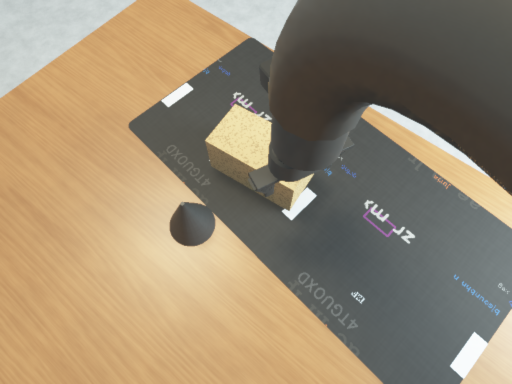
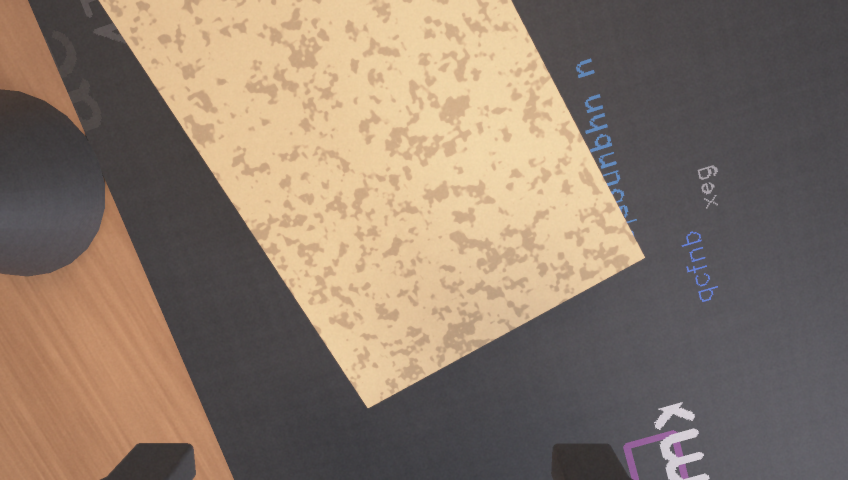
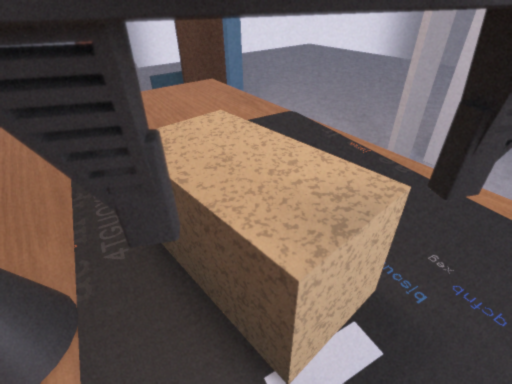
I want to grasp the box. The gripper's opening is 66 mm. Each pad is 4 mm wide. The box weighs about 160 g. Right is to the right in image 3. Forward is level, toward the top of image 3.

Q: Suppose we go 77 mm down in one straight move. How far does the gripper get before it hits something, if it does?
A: About 66 mm
